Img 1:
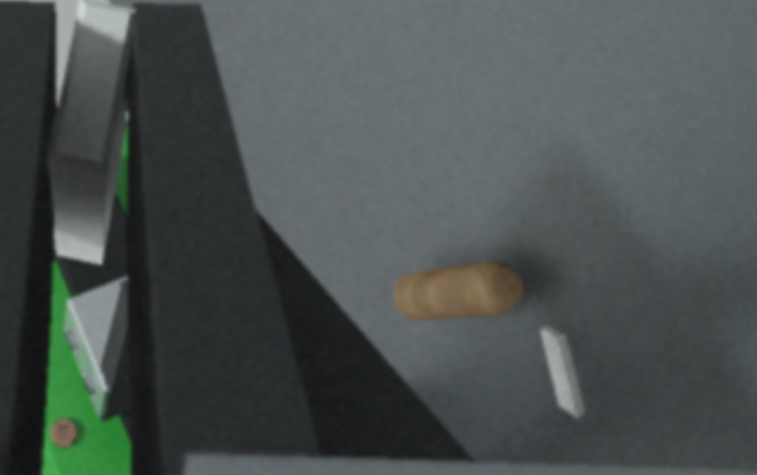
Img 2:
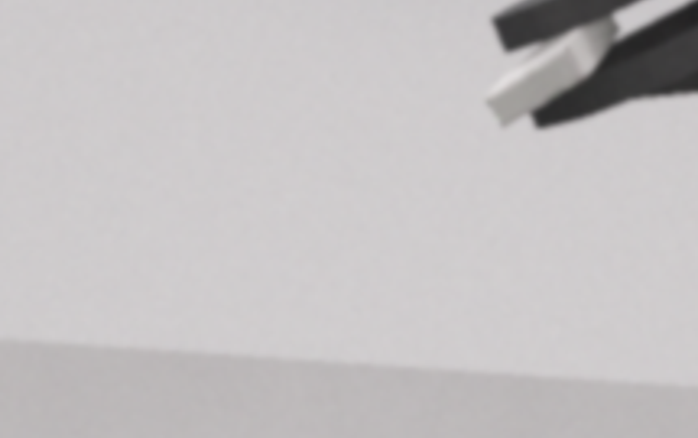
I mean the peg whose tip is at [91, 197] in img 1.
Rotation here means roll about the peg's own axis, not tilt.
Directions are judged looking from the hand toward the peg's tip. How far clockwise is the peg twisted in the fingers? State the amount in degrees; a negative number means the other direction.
10
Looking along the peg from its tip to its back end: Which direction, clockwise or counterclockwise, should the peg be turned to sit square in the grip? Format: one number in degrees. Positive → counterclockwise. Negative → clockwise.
-10
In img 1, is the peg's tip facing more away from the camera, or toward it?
away
